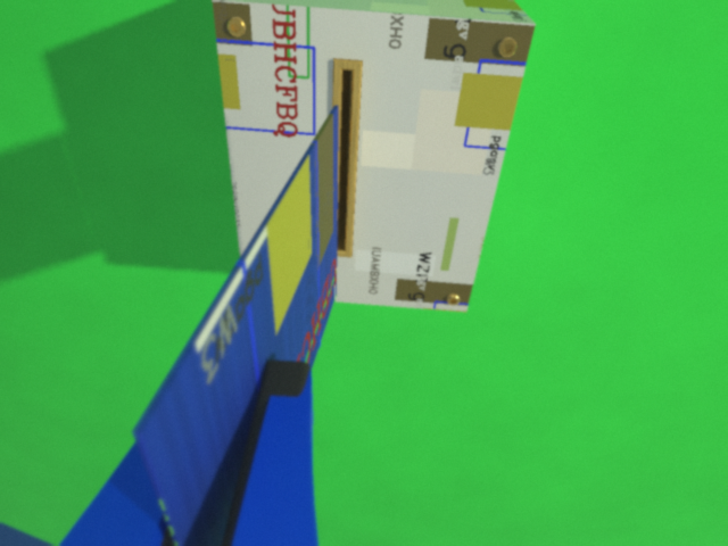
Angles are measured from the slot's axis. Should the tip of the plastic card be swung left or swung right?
It should be swung left.

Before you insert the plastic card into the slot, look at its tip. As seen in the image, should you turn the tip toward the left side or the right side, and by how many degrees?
The left side, 6 degrees
